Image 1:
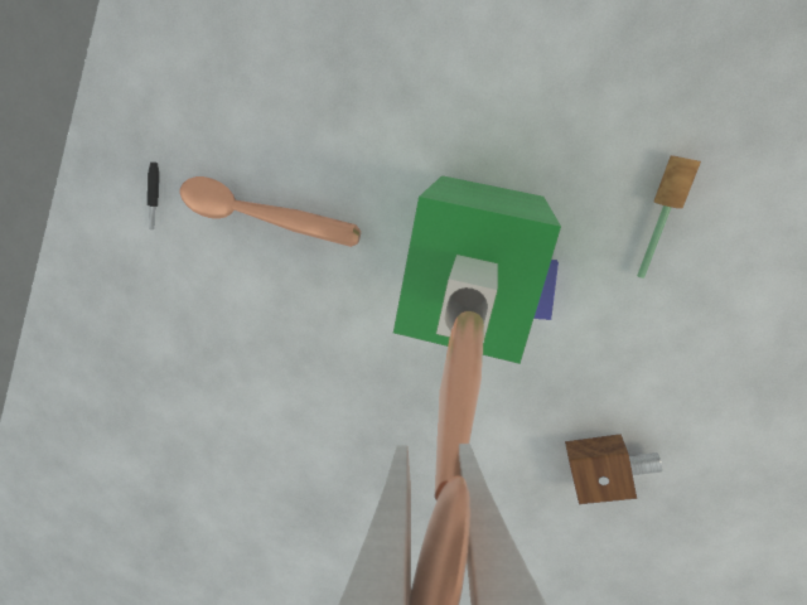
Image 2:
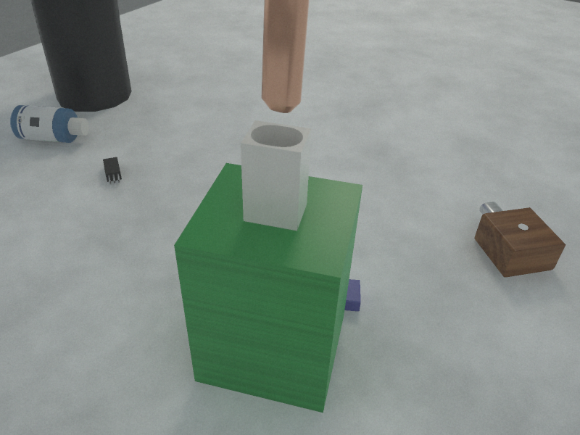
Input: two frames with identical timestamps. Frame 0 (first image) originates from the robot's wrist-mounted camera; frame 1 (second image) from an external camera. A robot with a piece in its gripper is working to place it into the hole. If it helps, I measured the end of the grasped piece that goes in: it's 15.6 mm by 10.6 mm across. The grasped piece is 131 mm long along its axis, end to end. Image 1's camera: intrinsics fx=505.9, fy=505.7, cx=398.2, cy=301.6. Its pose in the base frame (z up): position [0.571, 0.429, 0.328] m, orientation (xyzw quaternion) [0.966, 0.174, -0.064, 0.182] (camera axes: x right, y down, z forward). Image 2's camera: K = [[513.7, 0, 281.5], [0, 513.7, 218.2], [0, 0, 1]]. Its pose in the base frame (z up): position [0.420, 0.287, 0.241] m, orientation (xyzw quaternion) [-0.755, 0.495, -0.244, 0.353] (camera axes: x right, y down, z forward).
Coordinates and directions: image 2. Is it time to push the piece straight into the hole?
Not yet. Roll the piece 9 degrees counterclockwise, as seen from its tail end. Then slide it straight in.
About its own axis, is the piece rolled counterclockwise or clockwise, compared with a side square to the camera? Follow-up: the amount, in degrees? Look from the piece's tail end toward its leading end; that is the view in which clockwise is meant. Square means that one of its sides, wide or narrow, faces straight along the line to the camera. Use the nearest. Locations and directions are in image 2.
clockwise, 22 degrees
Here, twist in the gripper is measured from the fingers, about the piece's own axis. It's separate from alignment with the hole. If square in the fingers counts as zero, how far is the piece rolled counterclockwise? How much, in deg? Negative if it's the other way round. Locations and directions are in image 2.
-22
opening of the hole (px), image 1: [466, 312]
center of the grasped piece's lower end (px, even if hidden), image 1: [467, 325]
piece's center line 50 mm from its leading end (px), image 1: [458, 395]
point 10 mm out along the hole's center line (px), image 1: [464, 321]
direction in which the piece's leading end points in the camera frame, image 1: [0.17, -0.36, 0.92]
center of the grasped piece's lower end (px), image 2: [280, 108]
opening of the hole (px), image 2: [276, 135]
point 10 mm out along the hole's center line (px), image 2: [277, 113]
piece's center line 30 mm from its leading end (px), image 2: [284, 30]
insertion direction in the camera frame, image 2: [-0.02, 0.78, 0.63]
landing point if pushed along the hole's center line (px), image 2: [280, 134]
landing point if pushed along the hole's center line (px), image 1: [469, 315]
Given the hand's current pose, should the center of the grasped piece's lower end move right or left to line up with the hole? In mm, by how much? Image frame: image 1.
left, 1 mm
